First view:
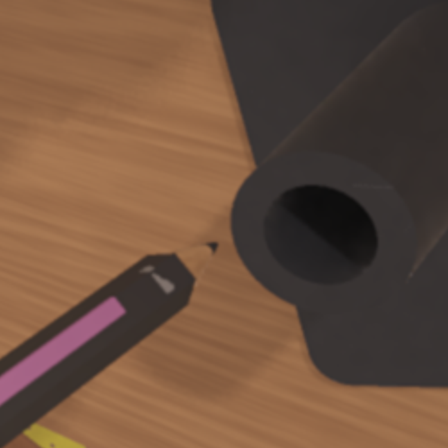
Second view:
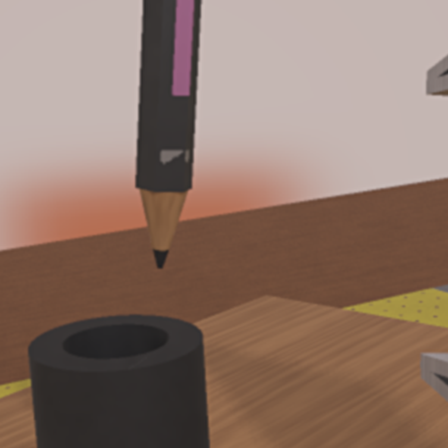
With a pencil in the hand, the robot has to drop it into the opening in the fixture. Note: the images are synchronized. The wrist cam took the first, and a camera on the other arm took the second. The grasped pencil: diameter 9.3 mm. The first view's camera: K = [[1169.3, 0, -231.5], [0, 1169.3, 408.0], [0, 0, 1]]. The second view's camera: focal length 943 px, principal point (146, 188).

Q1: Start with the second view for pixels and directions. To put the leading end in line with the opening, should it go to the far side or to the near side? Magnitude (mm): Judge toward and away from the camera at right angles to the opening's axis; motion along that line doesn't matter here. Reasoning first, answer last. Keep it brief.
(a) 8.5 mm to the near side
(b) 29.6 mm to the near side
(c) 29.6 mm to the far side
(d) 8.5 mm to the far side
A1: The second view: leading end at (160, 268), opening at (115, 340)
The first view: leading end at (215, 244), opening at (318, 235)
Let g be the gap along the axis, d the offset away from the second view's camera, and s the offset to the right in the second view
s ≈ 7.8 mm
In the second view it looks 10.9 mm out along the axis: 0.95 g + 0.31 d - 0.01 s = 10.9
In the first view it looks 9.3 mm out along the axis: 0.59 g + 0.75 d - 0.29 s = 9.3
Solving: g = 8.8 mm, d = 8.5 mm
Answer: a
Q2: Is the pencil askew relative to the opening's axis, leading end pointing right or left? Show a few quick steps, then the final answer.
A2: Leading end at (160, 268)
30 mm back along its center line: (168, 81)
If it were straight, that would be at (147, 81)
The difference has a component of 21.4 px right
At about 6.38 px/mm, that's 21.4 / 6.38 = 3.4 mm
Its tail end leans asin(3.4 / 30) = 7° that way, so its leading end points left
Answer: left
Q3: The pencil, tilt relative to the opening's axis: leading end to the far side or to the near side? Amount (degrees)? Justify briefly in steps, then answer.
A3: If it were straight, the pencil would be seen about 76° from end-on
It's seen about 77° from end-on
Its tail end leans 77 - 76 = 1° to the far side, so its leading end points to the near side
Answer: near side, 1 degree
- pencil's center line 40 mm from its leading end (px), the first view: (55, 362)
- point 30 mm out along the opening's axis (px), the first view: (224, 342)
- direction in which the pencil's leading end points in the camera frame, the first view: [0.72, -0.46, 0.51]
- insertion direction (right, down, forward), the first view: [0.66, -0.55, 0.51]
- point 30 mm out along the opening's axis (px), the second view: (100, 147)
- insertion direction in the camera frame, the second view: [0.07, 0.99, 0.16]
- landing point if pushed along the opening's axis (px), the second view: (163, 320)
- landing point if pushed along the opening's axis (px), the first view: (242, 216)
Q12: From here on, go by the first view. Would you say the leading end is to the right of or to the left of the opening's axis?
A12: left
